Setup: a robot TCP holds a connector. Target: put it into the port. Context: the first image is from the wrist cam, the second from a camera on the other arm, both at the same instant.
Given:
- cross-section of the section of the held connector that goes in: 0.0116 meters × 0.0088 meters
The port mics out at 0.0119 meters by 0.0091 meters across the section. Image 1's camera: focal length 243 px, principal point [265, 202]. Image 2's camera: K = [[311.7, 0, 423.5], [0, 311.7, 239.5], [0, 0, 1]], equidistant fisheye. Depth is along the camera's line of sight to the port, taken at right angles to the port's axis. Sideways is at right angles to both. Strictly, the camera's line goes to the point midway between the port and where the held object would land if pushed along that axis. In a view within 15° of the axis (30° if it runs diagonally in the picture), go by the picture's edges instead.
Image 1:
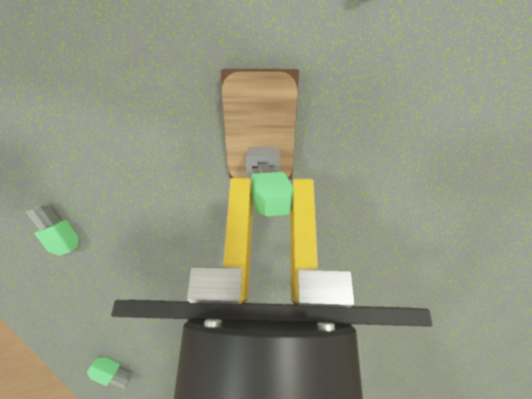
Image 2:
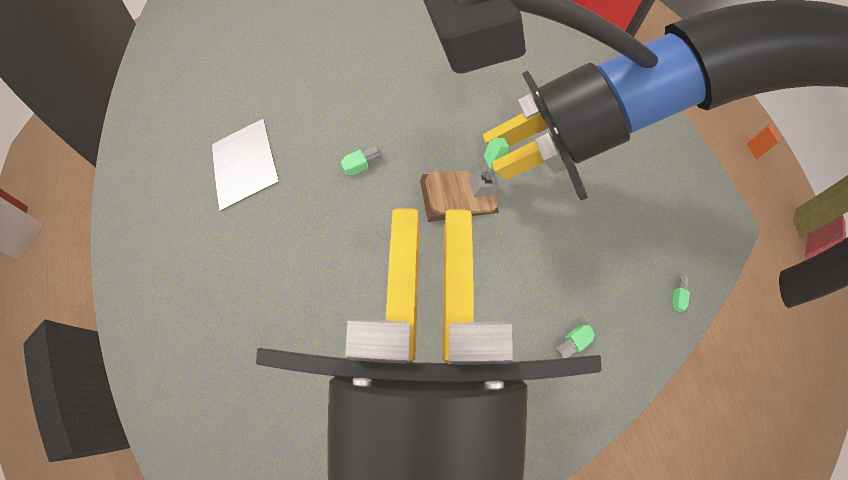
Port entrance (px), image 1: [262, 171]
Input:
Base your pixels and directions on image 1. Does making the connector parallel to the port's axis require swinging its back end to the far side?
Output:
Yes
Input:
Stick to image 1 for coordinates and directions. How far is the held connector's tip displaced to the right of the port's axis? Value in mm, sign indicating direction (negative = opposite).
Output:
0
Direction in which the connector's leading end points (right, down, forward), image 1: [-0.18, -0.48, 0.86]
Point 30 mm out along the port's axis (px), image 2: [501, 157]
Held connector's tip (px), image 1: [262, 173]
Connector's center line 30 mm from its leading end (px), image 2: [499, 148]
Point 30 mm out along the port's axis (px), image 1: [260, 198]
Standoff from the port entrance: 3 mm
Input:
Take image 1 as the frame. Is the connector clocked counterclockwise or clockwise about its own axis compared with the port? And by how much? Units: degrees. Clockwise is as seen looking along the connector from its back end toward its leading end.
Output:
0°
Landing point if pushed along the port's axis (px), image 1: [263, 170]
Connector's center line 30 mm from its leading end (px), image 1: [274, 199]
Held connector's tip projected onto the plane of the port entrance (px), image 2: [486, 177]
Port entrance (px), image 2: [487, 177]
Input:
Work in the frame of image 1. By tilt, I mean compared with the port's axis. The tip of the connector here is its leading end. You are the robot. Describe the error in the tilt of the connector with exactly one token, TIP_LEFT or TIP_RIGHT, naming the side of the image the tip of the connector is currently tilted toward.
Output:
TIP_LEFT
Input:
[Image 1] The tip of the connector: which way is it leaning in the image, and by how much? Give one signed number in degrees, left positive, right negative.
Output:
12°
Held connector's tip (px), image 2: [488, 175]
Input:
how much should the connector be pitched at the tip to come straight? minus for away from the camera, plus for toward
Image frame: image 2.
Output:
-8°
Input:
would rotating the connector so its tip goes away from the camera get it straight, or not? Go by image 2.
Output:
yes
